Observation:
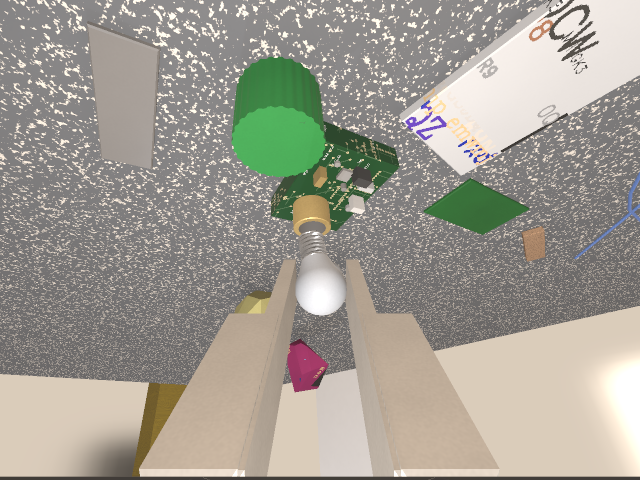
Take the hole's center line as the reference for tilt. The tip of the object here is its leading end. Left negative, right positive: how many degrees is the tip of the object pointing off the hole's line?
-7°

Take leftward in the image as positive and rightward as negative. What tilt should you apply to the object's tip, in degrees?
-7°

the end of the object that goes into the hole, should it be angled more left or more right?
right

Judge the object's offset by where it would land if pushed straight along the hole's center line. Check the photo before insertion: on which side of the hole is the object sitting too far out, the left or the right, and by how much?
The left, 1 mm
